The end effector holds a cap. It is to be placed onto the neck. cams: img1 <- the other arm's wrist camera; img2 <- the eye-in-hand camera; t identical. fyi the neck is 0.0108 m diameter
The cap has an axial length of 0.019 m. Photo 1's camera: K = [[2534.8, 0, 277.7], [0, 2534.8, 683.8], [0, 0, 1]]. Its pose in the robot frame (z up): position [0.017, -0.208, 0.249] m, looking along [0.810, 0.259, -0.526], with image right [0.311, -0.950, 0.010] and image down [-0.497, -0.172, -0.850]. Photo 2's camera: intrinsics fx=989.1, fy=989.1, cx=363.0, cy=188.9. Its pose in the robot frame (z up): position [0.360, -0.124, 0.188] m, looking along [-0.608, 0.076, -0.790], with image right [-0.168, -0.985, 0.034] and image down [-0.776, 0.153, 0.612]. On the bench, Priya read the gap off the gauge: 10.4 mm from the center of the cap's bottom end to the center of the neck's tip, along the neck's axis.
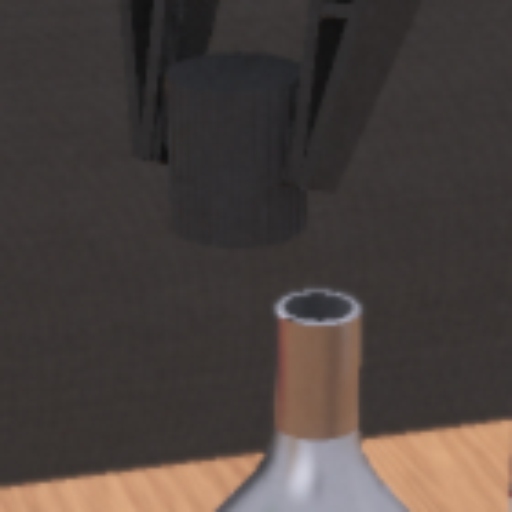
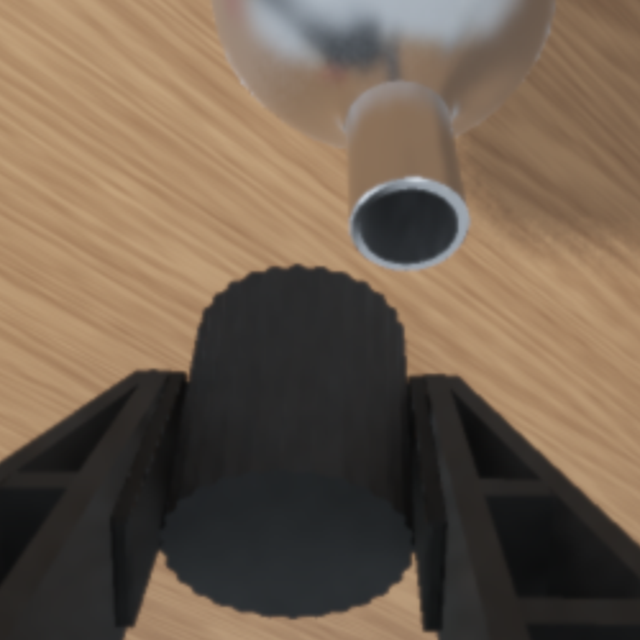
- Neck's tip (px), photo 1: x=318, y=306
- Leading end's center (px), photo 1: x=239, y=224
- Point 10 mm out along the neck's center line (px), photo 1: x=319, y=232
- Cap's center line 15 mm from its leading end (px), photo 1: x=236, y=107
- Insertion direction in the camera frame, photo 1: [-0.01, 0.85, 0.53]
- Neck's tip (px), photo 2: x=409, y=227
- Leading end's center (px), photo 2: x=301, y=342
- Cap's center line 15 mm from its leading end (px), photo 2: x=291, y=495
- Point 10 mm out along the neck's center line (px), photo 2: x=418, y=306
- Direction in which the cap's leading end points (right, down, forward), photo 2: [0.00, -0.60, 0.80]
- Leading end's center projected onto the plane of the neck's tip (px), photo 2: x=303, y=259
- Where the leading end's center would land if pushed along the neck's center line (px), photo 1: x=238, y=301
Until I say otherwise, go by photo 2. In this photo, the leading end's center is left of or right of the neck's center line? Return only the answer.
Left
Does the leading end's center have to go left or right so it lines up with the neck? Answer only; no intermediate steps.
Right
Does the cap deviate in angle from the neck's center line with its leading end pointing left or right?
Right
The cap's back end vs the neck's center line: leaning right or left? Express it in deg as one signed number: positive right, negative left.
-2
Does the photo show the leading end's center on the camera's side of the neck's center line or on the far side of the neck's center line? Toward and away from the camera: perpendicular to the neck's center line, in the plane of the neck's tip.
Far side
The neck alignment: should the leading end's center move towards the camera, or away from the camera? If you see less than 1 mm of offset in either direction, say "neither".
Towards
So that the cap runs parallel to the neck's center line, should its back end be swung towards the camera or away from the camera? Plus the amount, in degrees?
Away, 1 degree
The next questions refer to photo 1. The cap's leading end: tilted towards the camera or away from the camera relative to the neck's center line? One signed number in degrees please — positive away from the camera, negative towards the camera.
-2
